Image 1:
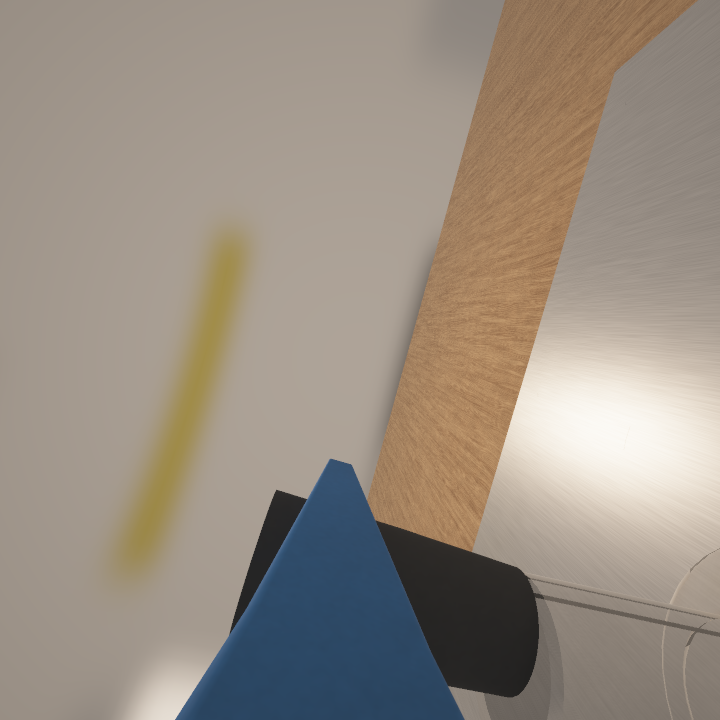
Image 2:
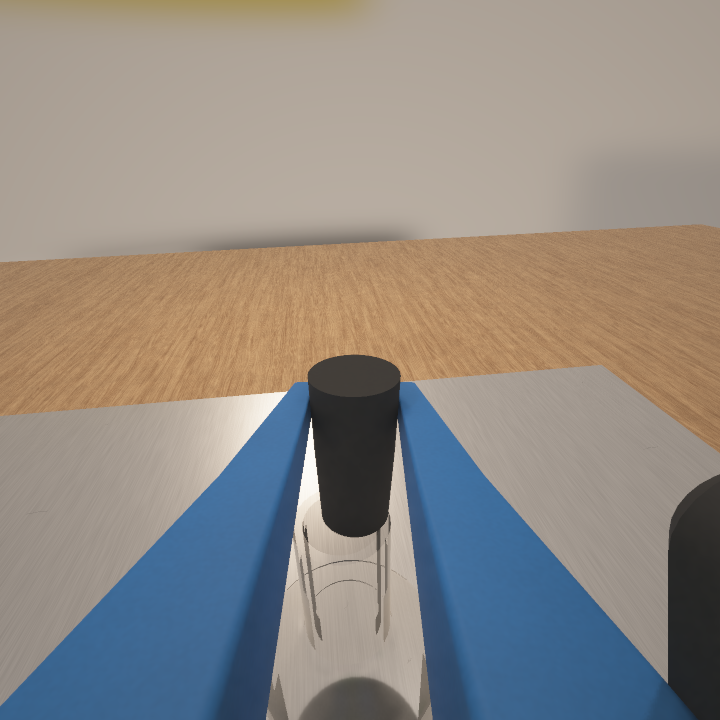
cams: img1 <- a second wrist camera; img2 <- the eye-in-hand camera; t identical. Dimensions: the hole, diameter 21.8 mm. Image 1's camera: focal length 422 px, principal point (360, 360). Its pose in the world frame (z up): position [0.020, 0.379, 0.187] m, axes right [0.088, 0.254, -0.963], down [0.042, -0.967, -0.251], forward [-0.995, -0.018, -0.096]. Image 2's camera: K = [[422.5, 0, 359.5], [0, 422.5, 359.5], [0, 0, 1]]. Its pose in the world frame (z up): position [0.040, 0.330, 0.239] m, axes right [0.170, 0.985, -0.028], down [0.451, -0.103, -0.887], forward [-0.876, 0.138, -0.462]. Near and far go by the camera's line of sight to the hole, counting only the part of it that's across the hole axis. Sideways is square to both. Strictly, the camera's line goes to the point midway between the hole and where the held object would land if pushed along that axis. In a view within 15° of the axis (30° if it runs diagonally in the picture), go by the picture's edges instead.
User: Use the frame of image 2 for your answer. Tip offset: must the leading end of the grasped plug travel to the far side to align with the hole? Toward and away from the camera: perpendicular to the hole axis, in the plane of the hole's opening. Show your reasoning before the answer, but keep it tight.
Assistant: Image 2: leading end at (355, 510), hole at (341, 521)
Image 1: leading end at (507, 626), hole at (510, 663)
Let g be the gap along the axis, d the offset away from image 2's camera, and s the offset to the right in image 2
s ≈ 4.0 mm
In image 2 it looks 2.5 mm out along the axis: 0.67 g + 0.75 d - 0.02 s = 2.5
In image 1 it looks -5.0 mm across the axis (down is positive): -0.64 d - 0.77 s = -5.0
Solving: g = 0.5 mm, d = 3.0 mm
So: No

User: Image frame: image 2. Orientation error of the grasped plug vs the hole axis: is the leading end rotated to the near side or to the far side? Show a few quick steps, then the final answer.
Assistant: Leading end at (355, 510)
30 mm back along its center line: (354, 421)
If it were straight, that would be at (351, 424)
The difference has a component of 2.9 px to the far side
At about 2.34 px/mm, that's 2.9 / 2.34 = 1.2 mm
Its tail end leans asin(1.2 / 30) = 2° that way, so its leading end points to the near side
So: Near side

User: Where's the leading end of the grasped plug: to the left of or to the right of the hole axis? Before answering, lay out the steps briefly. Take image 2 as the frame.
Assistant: Leading end at (355, 510), hole at (341, 521)
Gap along the axis ≈ 0.6 mm
Pushed straight in, it lands at (355, 512)
Its miss has a component of 14.3 px right
Scale that way ≈ 3.54 px/mm
Offset = 14.3 / 3.54 = 4.0 mm
So: Right

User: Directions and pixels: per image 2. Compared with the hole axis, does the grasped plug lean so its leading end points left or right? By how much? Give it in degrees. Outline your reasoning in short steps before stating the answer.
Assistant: Leading end at (355, 510)
30 mm back along its center line: (354, 421)
If it were straight, that would be at (351, 424)
The difference has a component of 3.7 px right
At about 3.94 px/mm, that's 3.7 / 3.94 = 0.9 mm
Its tail end leans asin(0.9 / 30) = 2° that way, so its leading end points left
So: Left, 2 degrees
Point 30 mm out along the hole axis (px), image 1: (332, 627)
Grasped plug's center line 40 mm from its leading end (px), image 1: (277, 565)
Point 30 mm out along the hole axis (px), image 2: (335, 435)
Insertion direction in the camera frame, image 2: [0.03, 0.89, 0.46]
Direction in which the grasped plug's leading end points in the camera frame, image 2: [0.00, 0.91, 0.42]
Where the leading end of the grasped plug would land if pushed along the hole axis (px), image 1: (511, 627)
